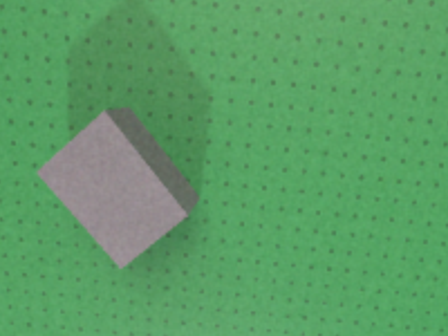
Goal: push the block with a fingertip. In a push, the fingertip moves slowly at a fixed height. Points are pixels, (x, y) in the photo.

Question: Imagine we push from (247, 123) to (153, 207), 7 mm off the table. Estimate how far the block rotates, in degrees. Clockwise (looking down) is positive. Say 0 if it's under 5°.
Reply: 39
